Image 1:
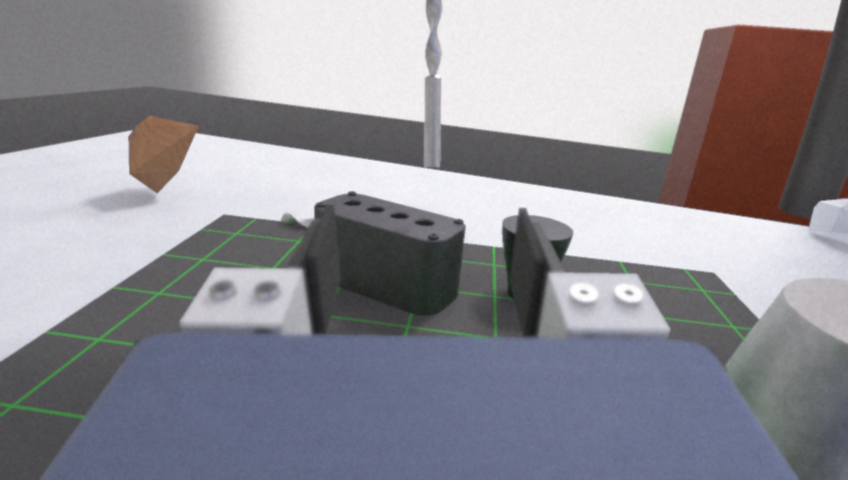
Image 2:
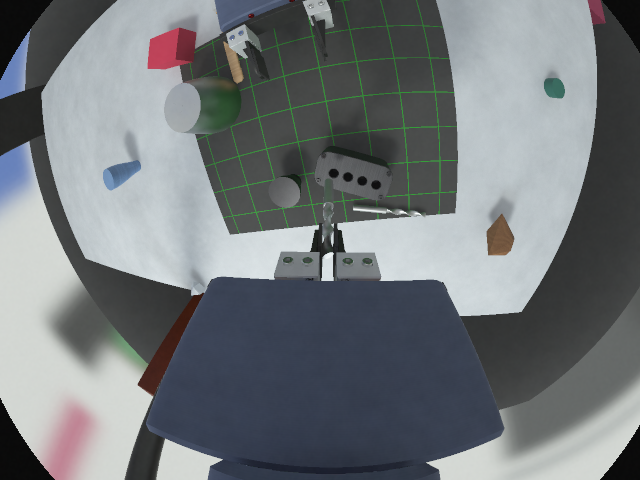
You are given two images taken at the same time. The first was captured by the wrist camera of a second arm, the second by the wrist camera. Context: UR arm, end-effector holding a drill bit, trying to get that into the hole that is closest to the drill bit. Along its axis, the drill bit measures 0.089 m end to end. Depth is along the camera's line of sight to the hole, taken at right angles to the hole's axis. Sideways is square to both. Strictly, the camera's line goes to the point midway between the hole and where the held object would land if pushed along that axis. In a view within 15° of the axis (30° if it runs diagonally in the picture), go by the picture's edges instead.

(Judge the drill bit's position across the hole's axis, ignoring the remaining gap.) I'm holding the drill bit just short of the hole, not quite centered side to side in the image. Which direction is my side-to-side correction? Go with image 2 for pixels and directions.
Rightward.

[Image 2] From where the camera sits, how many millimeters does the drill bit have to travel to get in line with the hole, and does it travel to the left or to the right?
1.2 mm, to the right

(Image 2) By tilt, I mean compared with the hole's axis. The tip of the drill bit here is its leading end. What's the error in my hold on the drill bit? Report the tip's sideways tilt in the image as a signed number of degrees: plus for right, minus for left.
-9.3°

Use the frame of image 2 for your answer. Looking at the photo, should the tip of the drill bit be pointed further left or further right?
It should be pointed further right.

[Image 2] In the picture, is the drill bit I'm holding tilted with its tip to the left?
Yes

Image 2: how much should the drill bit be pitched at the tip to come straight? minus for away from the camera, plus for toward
-5.6°

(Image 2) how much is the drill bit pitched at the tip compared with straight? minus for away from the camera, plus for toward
+5.6°

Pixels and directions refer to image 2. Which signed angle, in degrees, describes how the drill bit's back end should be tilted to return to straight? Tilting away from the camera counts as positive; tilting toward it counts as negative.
-5.6°
